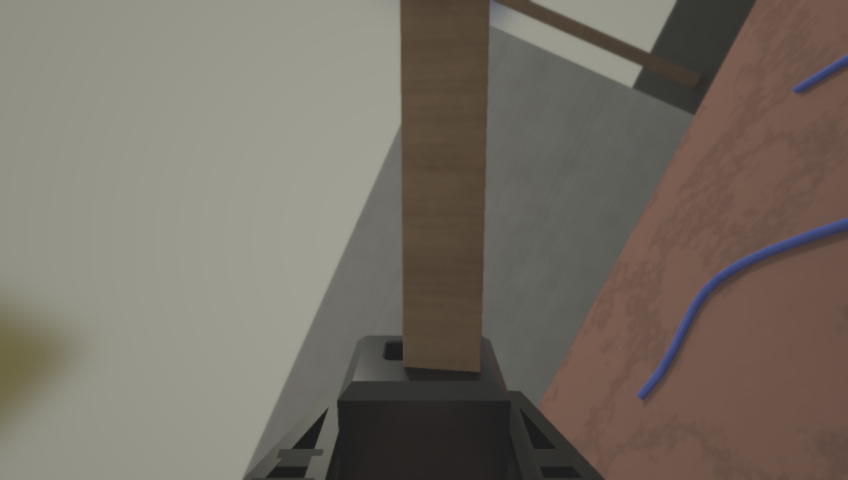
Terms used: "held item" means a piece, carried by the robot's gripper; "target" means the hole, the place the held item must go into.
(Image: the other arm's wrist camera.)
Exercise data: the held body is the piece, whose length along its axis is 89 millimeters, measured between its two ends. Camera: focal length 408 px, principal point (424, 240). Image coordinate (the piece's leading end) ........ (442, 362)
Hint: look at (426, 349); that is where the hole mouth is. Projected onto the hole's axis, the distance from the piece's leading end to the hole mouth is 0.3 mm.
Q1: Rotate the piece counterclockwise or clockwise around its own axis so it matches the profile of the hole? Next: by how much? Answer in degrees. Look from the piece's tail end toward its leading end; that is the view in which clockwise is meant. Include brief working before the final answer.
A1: Across its leading end, its midline runs from (405, 359) to (480, 364)
Matched to the hole, that would run from (404, 362) to (480, 362)
So it's rolled about 8° clockwise
=> counterclockwise, 8 degrees
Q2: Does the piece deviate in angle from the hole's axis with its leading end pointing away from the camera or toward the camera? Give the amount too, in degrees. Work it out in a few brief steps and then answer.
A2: Leading end at (442, 362)
50 mm back along its center line: (445, 61)
If it were straight, that would be at (446, 57)
The difference has a component of 4.2 px away from the camera
At about 1.41 px/mm, that's 4.2 / 1.41 = 3.0 mm
Its tail end leans asin(3.0 / 50) = 3° that way, so its leading end points toward the camera
=> toward, 3 degrees
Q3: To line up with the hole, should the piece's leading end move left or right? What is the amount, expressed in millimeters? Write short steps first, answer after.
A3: Leading end at (442, 362), hole at (426, 349)
Gap along the axis ≈ 0.3 mm
Pushed straight in, it lands at (442, 363)
Its miss has a component of 16.7 px right
Scale that way ≈ 5.49 px/mm
Offset = 16.7 / 5.49 = 3.0 mm
=> left, 3.0 mm
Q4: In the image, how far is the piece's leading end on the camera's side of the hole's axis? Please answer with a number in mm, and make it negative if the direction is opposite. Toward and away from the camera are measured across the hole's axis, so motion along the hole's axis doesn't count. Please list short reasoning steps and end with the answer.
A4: Leading end at (442, 362), hole at (426, 349)
Gap along the axis ≈ 0.3 mm
Pushed straight in, it lands at (442, 363)
Its miss has a component of 13.8 px toward the camera
Scale that way ≈ 2.72 px/mm
Offset = 13.8 / 2.72 = 5.1 mm
=> 5.1
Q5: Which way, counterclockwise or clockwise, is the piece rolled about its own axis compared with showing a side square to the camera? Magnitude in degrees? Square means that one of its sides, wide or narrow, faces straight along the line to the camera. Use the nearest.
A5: clockwise, 5 degrees
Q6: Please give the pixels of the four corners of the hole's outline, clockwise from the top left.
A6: (387, 341), (464, 341), (468, 359), (383, 359)
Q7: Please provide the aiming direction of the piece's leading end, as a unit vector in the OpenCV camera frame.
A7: [0.00, 0.99, 0.16]
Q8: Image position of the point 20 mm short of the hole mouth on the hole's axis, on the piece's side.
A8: (426, 246)
